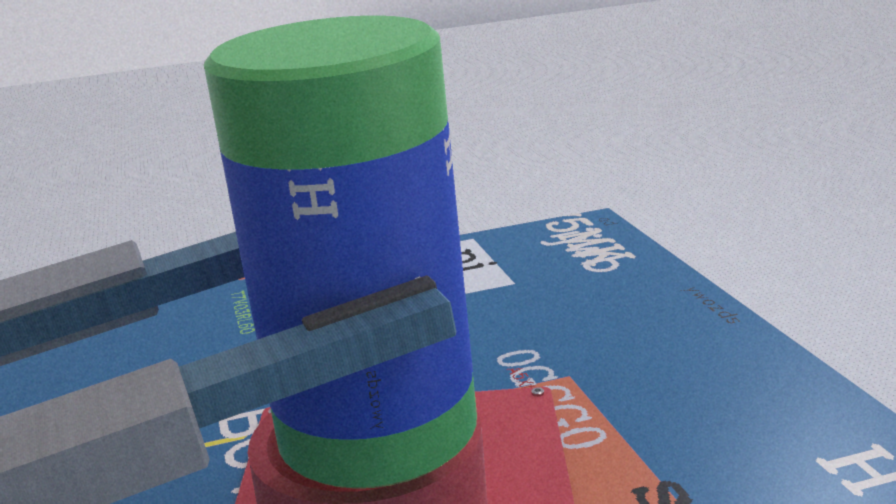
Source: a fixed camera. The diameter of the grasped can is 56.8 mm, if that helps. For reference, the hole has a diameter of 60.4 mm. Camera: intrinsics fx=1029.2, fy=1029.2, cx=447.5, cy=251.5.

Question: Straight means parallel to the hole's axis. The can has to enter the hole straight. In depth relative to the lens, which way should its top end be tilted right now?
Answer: Away from the lens

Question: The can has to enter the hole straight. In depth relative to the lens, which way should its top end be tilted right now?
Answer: Away from the lens

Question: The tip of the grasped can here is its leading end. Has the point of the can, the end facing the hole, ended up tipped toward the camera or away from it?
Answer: Away from it

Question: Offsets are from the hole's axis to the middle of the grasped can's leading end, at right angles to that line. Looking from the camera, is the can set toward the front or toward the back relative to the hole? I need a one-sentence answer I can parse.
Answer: It is set toward the front.

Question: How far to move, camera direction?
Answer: 20.8 mm away from the camera.

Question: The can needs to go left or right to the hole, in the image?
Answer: Left

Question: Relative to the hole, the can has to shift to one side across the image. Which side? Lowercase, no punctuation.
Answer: left
